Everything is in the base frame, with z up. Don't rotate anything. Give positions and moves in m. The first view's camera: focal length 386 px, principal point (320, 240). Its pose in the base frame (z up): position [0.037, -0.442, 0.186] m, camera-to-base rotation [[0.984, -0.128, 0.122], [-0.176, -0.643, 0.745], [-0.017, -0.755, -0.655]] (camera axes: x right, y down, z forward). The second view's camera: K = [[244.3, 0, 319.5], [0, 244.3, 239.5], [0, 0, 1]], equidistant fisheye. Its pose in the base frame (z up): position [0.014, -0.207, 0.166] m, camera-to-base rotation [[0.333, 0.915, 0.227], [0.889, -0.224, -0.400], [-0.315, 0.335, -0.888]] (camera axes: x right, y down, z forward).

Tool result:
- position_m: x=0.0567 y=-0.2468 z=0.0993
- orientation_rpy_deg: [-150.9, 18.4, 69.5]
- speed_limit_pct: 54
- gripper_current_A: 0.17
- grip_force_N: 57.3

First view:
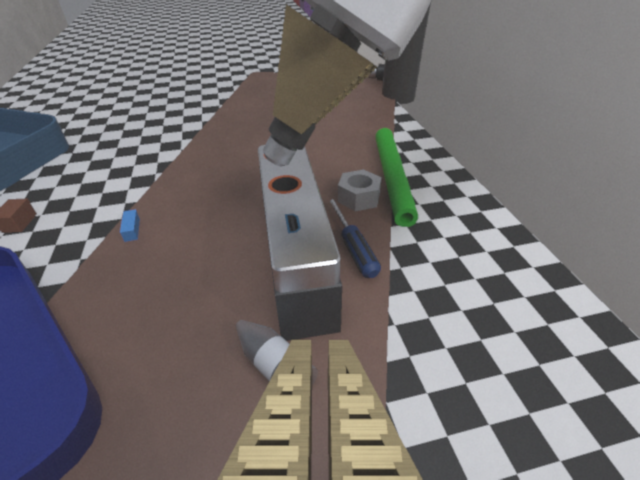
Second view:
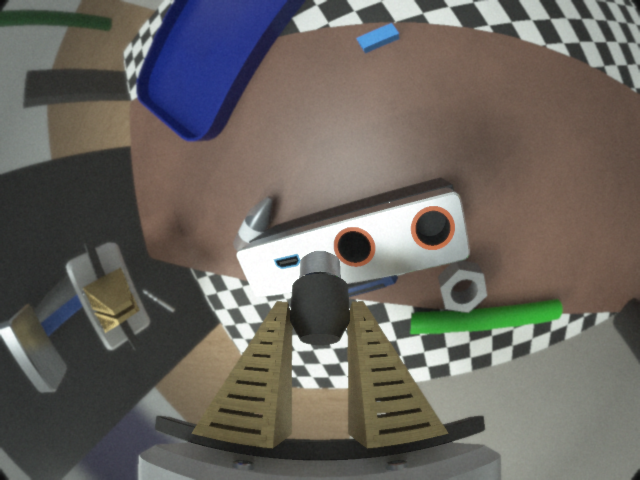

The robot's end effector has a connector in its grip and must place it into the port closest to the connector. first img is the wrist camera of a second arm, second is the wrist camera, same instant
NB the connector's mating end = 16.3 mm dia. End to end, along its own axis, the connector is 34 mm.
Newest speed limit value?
54%
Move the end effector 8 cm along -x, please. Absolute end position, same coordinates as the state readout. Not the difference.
x=-0.0233 y=-0.2468 z=0.0993
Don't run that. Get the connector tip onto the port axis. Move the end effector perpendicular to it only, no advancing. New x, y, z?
x=0.0622 y=-0.2380 z=0.0993
